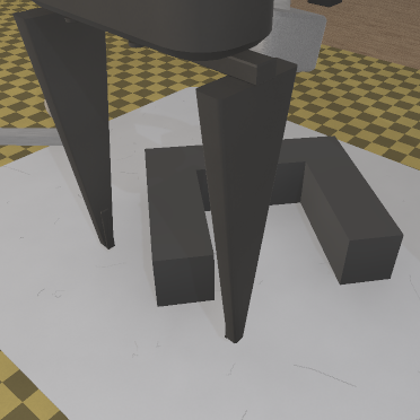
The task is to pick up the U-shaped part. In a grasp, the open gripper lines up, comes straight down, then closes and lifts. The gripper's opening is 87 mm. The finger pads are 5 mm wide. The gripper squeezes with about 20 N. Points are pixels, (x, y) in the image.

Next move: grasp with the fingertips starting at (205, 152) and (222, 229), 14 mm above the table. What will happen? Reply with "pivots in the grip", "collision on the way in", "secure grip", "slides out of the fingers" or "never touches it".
secure grip
